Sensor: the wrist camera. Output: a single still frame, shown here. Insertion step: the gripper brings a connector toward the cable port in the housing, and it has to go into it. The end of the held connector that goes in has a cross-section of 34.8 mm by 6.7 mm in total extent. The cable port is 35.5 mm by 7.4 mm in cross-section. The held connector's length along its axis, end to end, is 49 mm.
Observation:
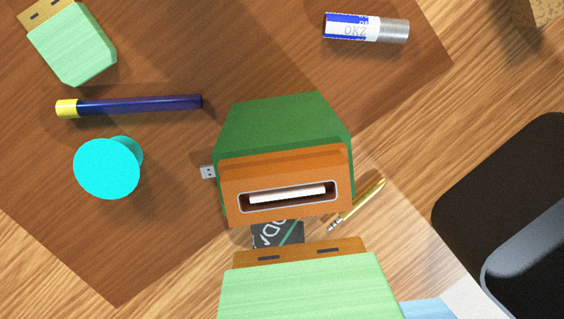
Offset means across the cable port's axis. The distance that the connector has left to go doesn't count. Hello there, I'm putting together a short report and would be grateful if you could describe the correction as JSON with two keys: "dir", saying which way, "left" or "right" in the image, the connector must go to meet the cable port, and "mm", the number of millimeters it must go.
{"dir": "left", "mm": 1.2}
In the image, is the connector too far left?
No
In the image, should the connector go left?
Yes
